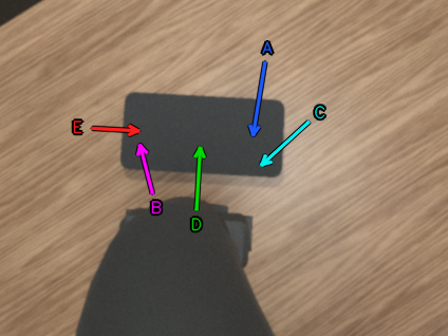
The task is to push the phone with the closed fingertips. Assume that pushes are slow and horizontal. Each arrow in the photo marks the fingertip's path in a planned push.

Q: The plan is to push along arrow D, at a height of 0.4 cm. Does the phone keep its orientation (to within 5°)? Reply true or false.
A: true
